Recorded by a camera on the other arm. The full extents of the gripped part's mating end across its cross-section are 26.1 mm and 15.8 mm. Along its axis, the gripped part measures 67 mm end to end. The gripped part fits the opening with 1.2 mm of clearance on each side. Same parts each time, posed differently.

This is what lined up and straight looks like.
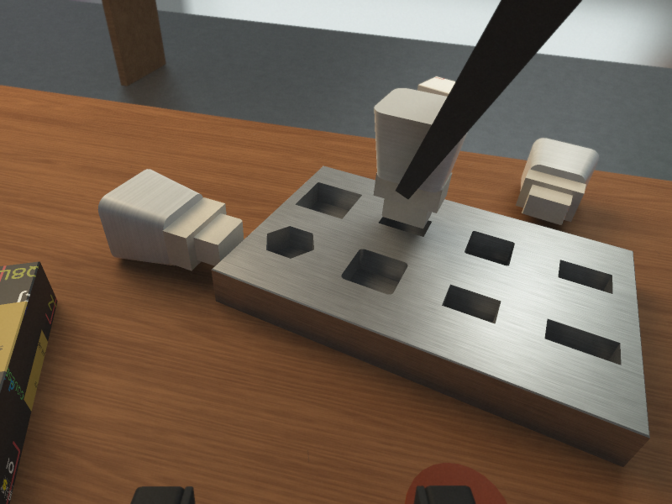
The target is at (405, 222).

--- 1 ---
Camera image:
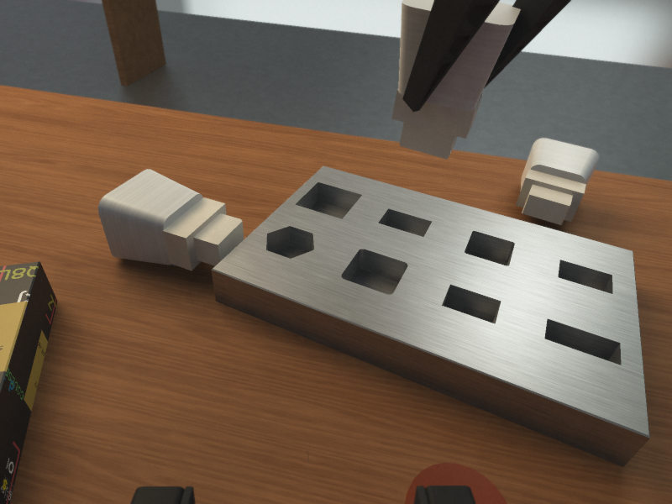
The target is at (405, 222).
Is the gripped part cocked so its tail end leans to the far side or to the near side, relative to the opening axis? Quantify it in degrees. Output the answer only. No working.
1.9° to the near side
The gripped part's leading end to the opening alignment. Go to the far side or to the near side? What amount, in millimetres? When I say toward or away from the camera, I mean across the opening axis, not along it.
5.2 mm to the far side
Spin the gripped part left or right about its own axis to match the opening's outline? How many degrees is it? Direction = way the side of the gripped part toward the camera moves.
2.4° left
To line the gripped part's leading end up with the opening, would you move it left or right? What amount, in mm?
3.7 mm left
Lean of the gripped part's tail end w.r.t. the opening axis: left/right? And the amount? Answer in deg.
2.8° right

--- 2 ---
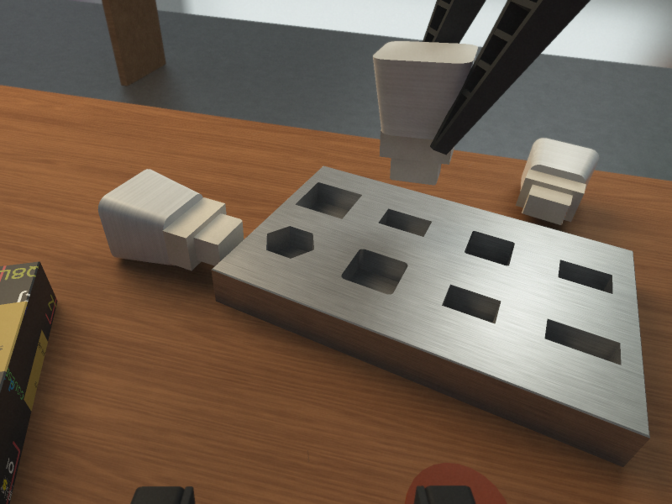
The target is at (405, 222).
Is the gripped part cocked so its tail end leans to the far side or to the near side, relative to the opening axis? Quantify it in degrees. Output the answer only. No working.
1.9° to the far side
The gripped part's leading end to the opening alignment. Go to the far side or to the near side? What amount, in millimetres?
3.6 mm to the near side
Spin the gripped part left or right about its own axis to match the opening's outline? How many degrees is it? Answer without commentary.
6.4° left
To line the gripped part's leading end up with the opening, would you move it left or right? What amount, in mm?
0.7 mm left
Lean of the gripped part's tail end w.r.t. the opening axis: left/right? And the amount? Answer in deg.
5.1° left

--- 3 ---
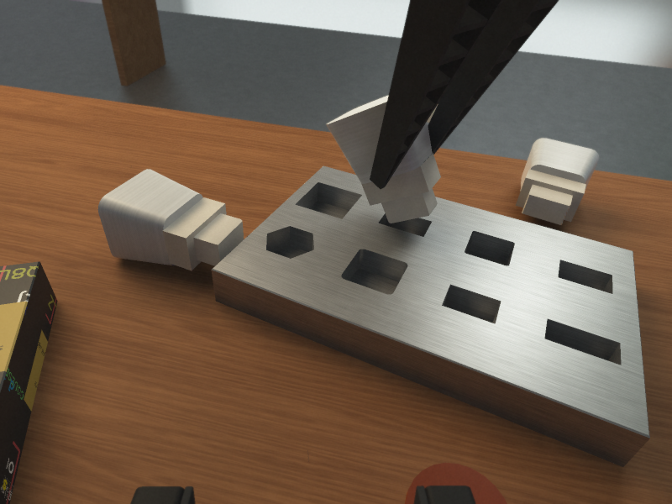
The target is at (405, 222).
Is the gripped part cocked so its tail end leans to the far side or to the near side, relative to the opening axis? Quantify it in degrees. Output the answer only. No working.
12.5° to the far side
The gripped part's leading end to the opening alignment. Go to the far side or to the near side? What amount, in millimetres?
2.6 mm to the far side
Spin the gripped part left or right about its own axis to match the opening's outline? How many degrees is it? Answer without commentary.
1.4° right
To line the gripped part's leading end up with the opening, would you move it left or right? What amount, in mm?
3.9 mm left
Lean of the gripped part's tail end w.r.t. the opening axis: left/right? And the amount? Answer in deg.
29.1° left

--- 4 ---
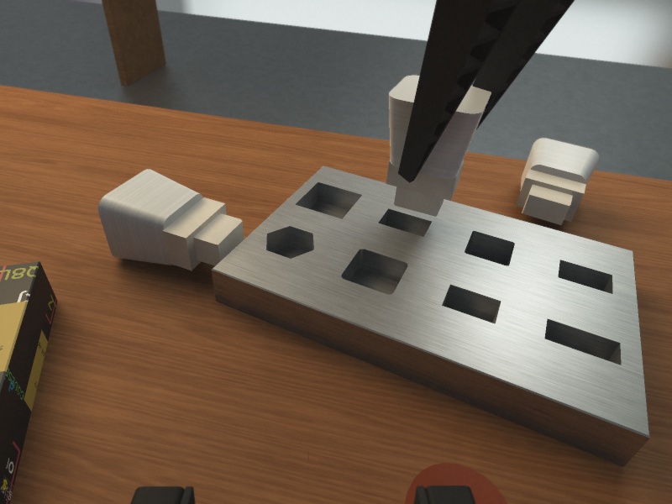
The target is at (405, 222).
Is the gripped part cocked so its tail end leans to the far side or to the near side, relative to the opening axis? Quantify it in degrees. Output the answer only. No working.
0.0°
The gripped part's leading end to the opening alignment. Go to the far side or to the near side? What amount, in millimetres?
5.0 mm to the near side
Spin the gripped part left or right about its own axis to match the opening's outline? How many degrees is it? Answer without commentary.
1.8° left
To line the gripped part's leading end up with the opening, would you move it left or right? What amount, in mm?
5.6 mm left
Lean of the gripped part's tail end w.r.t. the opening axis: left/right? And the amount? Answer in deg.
0.0°

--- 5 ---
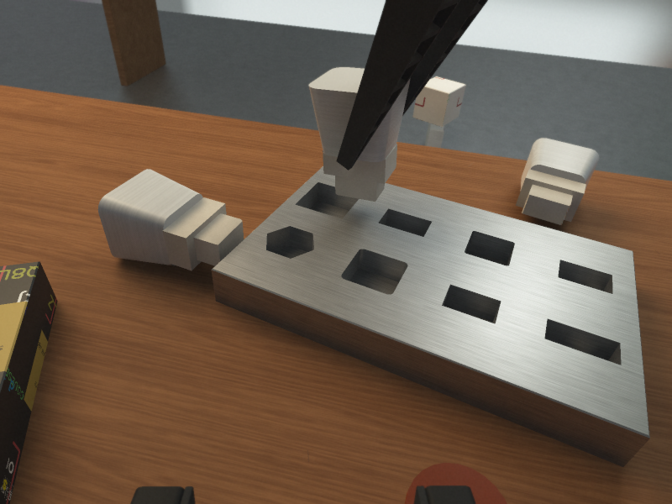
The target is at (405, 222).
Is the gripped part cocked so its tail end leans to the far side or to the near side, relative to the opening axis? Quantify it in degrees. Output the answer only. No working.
1.3° to the far side
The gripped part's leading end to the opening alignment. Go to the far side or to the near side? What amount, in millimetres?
9.2 mm to the near side
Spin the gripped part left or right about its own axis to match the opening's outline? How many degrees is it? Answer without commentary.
2.2° left
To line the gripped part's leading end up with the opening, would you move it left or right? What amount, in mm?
30.0 mm right
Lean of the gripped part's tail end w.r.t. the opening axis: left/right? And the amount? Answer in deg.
5.2° left

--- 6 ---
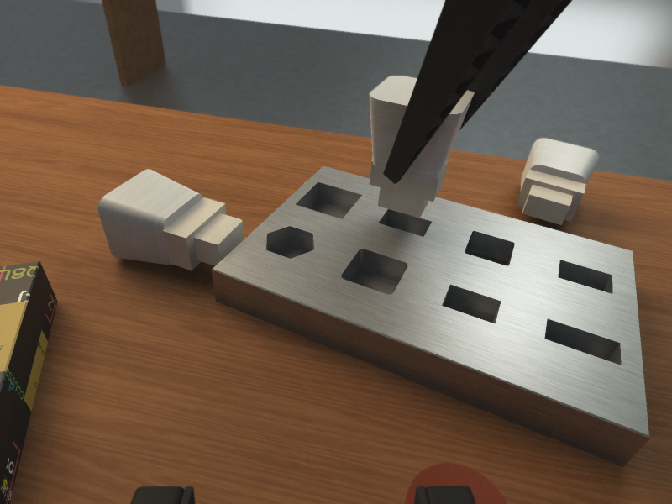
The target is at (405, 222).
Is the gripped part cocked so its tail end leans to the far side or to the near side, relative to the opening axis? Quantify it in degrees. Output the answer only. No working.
0.0°
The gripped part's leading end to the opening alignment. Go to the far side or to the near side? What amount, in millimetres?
0.9 mm to the near side
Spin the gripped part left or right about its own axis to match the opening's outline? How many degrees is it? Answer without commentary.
0.9° left
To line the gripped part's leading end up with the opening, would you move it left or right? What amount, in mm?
3.4 mm right
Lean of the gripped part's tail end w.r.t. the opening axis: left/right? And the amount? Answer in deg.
0.0°

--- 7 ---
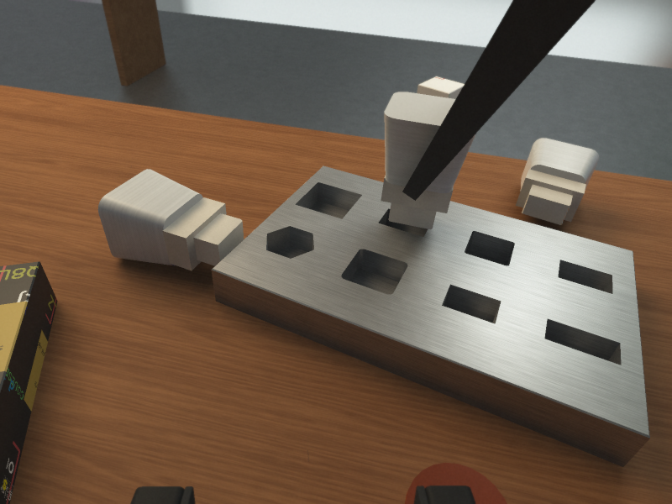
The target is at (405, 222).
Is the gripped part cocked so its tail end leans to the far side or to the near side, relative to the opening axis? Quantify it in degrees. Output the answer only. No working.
0.9° to the far side
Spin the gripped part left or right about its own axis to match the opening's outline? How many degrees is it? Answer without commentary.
10.0° left
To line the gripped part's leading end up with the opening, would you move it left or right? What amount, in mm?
3.3 mm left
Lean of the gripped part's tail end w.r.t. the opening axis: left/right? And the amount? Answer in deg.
0.1° right
